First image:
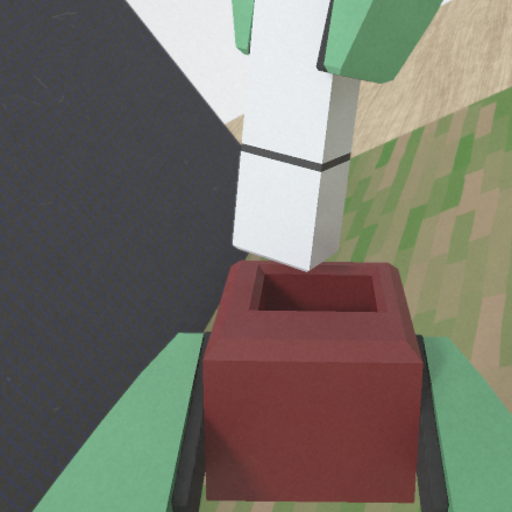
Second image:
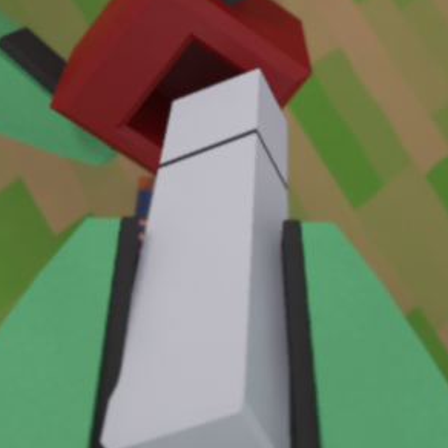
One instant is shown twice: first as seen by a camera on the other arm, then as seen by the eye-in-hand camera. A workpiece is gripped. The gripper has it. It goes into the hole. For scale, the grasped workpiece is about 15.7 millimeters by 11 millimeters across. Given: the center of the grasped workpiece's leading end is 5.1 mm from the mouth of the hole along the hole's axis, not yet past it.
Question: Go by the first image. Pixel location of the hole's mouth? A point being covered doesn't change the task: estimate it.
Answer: [318, 286]
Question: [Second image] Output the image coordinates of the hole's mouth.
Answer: [194, 110]
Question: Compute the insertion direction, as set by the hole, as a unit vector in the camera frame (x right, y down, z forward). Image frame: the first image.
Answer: [-0.02, 0.97, 0.24]
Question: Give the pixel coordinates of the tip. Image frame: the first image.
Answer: [285, 251]
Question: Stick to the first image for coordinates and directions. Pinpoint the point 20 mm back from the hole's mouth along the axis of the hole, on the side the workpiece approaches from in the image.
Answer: [320, 178]
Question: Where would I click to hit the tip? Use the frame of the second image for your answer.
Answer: [230, 109]
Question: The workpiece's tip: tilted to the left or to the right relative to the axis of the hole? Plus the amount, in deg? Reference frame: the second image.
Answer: right, 3.1°
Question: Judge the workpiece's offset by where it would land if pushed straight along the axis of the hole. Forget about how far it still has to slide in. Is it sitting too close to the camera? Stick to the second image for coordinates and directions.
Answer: Yes
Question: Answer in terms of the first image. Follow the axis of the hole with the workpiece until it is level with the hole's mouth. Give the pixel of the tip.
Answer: [285, 277]
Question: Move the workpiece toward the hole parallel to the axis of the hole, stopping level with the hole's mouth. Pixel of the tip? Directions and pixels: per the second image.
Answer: [230, 95]
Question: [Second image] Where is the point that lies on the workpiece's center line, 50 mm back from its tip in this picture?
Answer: [207, 341]
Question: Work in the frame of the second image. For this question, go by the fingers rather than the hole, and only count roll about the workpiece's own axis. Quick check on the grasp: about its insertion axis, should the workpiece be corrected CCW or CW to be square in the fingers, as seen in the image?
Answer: CW
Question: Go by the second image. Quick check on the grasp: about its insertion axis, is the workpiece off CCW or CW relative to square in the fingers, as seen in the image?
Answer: CCW
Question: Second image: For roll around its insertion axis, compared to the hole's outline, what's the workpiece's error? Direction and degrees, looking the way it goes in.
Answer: Clockwise 28.3°
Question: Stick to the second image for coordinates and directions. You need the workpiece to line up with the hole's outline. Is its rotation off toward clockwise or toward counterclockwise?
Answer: It's off toward clockwise.
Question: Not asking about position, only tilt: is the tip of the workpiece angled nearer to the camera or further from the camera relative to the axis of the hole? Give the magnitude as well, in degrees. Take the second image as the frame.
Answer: nearer, 4.6°
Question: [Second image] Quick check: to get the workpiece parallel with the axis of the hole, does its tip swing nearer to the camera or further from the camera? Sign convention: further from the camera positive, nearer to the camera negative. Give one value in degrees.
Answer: 4.6
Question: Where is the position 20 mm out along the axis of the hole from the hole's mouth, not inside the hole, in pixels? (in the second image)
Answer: [189, 172]
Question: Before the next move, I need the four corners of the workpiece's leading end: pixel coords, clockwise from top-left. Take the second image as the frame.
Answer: [179, 101], [257, 71], [280, 117], [204, 145]
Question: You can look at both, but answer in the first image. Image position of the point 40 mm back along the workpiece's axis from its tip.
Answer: [310, 29]
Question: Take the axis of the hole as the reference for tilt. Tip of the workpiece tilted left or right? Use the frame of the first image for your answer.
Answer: Left
